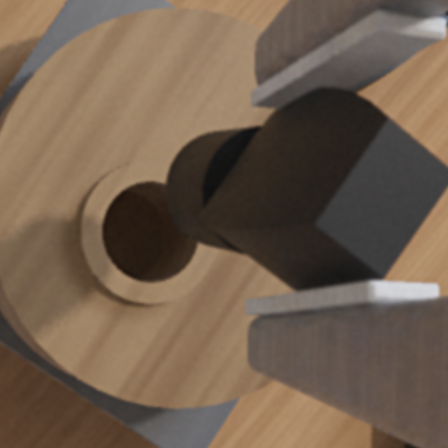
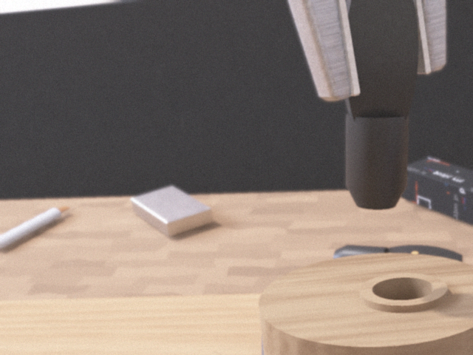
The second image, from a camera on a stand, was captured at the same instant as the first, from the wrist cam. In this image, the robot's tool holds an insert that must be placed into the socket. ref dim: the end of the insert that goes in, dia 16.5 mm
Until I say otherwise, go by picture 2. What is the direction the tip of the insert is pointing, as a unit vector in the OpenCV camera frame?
[0.02, 0.98, 0.20]

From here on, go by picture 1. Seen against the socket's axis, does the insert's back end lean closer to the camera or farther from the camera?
Closer

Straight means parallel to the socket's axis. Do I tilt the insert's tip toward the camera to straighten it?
Yes.

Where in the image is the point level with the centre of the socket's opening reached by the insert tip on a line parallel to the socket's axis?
(164, 199)

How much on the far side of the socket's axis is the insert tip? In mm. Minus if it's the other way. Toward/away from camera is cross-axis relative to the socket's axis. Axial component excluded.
+3.3

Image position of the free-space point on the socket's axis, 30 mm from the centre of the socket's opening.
(204, 225)

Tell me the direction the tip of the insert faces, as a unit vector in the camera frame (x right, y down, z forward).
[-0.23, -0.18, 0.96]

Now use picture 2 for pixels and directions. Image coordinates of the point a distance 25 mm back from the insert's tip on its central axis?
(377, 114)

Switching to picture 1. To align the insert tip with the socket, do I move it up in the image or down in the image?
Down

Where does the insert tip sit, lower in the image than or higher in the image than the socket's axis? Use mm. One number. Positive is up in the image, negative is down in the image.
+5.1

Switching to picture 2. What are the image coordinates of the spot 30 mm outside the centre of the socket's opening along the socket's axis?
(395, 186)

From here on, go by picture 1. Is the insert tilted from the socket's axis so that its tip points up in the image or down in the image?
Up

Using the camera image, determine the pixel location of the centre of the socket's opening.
(151, 232)

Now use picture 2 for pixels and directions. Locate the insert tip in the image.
(375, 205)

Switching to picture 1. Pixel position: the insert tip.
(210, 188)

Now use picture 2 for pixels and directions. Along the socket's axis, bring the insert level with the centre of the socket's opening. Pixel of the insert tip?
(382, 292)

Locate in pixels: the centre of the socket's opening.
(402, 288)

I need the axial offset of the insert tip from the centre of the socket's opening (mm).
25.5
